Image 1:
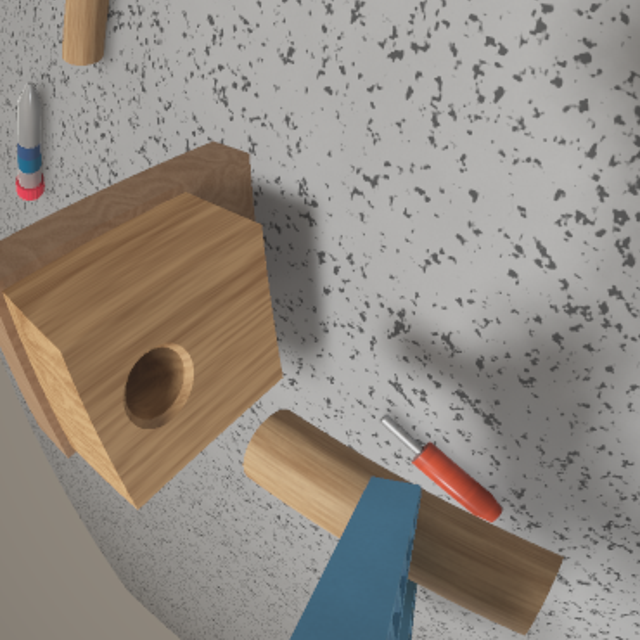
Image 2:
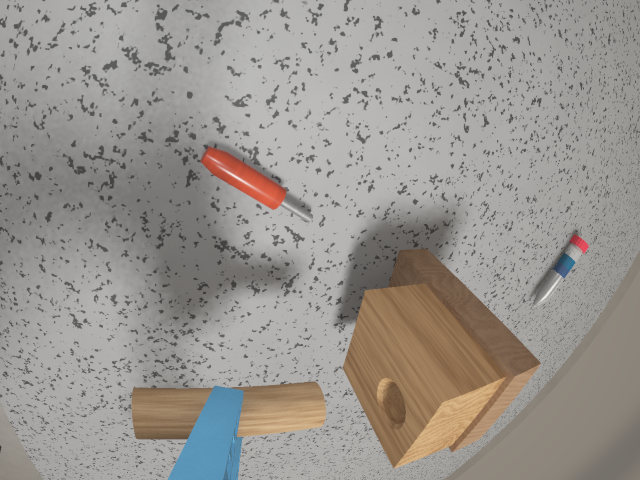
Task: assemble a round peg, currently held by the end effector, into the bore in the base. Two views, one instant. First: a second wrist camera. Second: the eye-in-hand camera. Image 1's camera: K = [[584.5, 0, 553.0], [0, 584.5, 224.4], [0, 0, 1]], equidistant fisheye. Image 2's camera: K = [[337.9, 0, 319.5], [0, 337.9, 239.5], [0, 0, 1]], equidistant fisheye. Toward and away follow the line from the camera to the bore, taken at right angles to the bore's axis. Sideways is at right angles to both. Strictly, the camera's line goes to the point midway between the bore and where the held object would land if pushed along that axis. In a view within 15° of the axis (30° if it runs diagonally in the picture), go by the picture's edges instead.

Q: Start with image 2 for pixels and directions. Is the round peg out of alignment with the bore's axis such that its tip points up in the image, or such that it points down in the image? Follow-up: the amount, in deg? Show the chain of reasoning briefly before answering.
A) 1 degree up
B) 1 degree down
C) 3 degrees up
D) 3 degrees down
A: Tip at x=315, y=404
50 mm back along its center line: x=183, y=413
If it were straight, that would be at x=184, y=420
The difference has a component of 6.6 px up in the image
At about 2.73 px/mm, that's 6.6 / 2.73 = 2.4 mm
Its rear end leans asin(2.4 / 50) = 3° that way, so its tip points down in the image
Final answer: D

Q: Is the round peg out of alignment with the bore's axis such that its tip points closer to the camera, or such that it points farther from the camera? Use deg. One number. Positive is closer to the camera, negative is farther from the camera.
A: -5
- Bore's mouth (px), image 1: x=159, y=387
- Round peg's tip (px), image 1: x=270, y=444
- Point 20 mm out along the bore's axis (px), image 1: x=213, y=425
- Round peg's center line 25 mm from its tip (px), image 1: x=361, y=502
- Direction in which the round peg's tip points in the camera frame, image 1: [-0.91, -0.37, 0.19]
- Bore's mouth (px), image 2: x=390, y=403
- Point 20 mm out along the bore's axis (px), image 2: x=347, y=415
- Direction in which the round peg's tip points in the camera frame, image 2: [0.92, 0.06, 0.40]
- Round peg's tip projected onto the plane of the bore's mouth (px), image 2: x=387, y=388
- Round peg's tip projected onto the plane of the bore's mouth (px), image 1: x=180, y=385

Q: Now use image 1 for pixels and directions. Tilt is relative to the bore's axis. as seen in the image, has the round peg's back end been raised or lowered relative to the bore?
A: it's been lowered.

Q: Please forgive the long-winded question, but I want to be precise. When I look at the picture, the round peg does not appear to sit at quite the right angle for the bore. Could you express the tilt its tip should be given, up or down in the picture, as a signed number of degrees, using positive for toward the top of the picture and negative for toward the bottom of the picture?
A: -3°
